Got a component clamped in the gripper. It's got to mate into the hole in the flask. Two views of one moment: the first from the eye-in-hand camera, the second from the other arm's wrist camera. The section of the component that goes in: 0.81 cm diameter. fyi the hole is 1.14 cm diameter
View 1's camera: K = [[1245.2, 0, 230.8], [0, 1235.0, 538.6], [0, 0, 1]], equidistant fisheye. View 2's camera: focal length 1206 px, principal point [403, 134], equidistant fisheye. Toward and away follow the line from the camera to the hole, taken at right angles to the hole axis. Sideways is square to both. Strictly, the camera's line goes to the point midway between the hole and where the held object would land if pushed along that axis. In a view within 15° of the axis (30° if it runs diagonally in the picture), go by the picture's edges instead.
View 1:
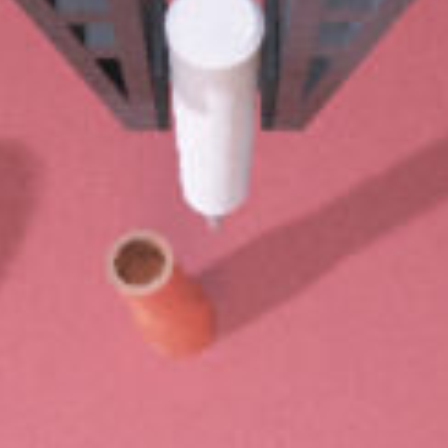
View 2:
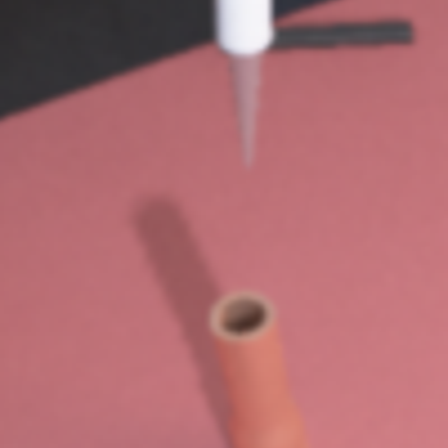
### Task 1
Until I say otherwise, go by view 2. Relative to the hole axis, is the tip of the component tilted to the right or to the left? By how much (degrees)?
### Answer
6 degrees left

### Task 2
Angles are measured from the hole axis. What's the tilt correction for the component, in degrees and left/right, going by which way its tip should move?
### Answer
6° right

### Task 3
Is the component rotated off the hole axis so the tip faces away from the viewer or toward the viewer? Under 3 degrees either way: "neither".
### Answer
toward

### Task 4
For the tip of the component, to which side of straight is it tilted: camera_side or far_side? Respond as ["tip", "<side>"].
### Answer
["tip", "camera_side"]

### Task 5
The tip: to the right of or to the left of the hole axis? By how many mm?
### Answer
7.8 mm right

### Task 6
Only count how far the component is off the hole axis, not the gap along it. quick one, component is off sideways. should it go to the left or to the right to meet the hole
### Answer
to the left

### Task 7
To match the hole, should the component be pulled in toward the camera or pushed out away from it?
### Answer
Pulled in

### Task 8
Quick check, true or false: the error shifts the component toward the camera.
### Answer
False

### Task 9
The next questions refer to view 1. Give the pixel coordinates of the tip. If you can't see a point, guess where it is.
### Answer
[215, 226]

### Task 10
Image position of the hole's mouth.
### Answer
[139, 262]

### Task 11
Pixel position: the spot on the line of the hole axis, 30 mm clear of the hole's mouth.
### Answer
[112, 222]

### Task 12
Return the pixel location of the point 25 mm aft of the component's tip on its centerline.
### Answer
[215, 195]

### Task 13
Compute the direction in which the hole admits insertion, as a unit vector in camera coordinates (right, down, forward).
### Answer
[0.11, 0.05, 0.99]

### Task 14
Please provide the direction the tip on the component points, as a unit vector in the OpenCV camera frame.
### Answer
[-0.01, -0.03, 1.00]

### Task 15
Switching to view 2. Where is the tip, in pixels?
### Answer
[247, 166]

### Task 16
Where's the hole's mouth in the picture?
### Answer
[242, 316]

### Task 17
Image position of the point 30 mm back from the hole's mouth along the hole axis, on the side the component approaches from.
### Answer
[223, 225]

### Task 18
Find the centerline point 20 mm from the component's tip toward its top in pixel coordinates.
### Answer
[245, 91]

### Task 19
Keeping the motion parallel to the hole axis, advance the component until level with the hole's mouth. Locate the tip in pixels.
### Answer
[263, 253]

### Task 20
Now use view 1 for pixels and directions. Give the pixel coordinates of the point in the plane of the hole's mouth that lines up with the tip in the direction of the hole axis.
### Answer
[231, 264]

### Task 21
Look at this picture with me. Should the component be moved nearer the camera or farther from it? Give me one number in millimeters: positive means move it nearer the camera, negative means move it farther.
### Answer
-10.7 mm

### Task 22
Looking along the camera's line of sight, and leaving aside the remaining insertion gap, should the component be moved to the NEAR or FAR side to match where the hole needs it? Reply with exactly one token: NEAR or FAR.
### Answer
FAR
